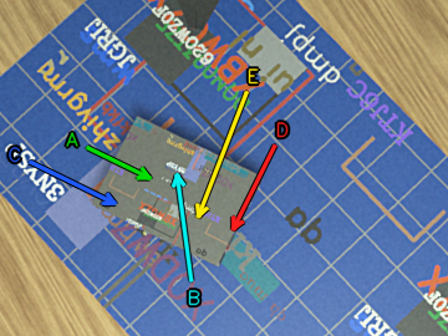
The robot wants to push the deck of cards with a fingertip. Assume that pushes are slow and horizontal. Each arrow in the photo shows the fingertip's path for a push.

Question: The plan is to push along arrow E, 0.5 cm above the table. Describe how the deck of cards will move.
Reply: It slides, and turns clockwise by about 30° (seen from above).
